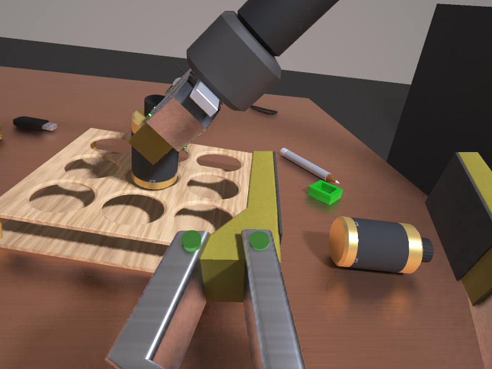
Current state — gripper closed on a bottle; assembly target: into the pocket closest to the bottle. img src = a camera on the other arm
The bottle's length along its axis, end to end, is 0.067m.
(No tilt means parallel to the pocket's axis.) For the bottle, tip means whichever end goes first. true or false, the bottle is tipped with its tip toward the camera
false
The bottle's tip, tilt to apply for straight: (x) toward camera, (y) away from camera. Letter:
x
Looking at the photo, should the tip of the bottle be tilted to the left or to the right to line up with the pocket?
To the left.
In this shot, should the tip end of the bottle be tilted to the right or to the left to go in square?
It should be tilted to the left.
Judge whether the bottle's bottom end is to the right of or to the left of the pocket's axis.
right
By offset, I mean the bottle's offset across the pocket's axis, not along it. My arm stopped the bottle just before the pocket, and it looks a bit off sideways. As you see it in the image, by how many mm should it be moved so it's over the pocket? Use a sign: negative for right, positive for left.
+1.7 mm
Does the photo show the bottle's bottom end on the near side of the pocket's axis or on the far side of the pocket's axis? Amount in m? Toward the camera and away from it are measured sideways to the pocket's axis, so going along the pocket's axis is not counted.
near side, 0.0113 m
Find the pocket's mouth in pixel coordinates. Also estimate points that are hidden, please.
(152, 175)
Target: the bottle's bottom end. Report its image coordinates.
(154, 177)
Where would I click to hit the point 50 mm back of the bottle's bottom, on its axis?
(156, 121)
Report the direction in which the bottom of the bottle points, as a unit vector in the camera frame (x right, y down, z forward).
[-0.12, 0.85, 0.52]
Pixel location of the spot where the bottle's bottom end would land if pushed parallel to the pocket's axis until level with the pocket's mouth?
(154, 181)
